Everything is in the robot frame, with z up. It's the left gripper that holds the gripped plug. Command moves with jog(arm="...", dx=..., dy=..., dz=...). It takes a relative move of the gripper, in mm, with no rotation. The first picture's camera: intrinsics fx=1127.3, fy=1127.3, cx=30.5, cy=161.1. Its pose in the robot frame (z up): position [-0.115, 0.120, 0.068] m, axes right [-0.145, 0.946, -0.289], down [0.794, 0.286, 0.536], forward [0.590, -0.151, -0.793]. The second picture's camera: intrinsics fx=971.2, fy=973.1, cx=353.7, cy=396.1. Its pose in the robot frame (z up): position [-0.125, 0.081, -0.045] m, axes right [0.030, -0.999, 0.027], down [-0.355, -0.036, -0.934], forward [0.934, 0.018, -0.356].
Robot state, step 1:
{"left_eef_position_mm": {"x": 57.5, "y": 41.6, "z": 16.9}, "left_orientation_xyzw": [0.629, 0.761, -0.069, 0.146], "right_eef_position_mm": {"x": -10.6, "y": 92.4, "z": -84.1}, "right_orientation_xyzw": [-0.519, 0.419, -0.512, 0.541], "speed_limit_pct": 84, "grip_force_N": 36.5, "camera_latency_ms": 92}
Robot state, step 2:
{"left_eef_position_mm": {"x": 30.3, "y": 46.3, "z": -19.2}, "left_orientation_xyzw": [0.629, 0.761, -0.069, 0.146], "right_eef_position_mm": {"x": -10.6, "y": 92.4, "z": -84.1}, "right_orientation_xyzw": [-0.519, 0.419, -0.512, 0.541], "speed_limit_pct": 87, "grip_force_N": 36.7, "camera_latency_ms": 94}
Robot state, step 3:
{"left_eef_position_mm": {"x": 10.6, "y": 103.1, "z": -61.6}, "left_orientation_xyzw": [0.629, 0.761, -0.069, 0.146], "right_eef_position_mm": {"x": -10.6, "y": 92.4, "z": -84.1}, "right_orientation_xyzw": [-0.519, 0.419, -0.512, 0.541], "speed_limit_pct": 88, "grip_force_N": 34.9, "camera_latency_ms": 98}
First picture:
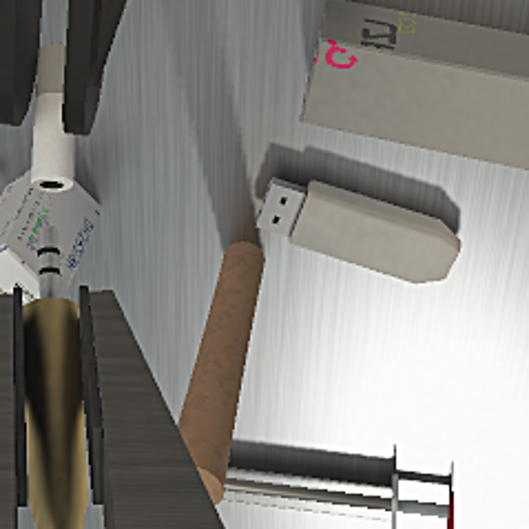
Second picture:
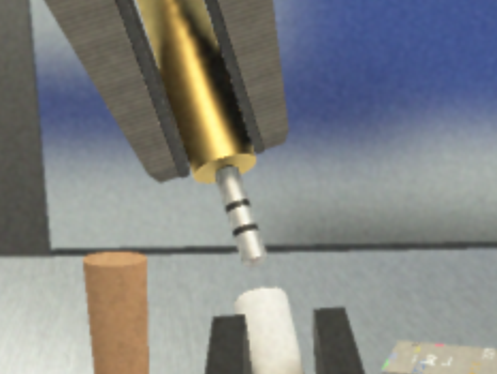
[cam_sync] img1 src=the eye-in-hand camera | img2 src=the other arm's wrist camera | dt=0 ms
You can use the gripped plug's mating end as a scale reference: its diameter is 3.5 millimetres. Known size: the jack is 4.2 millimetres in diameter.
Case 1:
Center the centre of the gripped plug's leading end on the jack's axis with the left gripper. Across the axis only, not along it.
jog(arm="left", dx=-3.1, dy=0.5, dz=2.0)

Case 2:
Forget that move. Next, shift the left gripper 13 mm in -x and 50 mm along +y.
jog(arm="left", dx=-13.0, dy=50.0, dz=0.0)
